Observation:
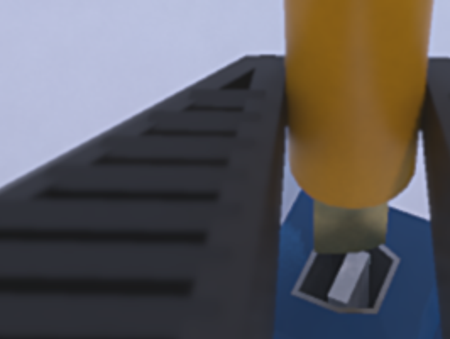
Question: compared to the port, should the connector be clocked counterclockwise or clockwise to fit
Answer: clockwise
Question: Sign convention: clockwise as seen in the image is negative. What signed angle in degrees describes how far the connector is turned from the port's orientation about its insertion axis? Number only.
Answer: 23
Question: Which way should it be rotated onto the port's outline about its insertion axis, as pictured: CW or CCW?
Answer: CW
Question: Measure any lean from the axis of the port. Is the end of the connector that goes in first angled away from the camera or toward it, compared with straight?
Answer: toward
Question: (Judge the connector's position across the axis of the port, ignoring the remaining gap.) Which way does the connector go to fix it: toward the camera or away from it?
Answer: Toward the camera, 2.3 mm.
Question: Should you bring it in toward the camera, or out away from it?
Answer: In toward the camera
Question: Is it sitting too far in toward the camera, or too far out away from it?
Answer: Too far out away from it
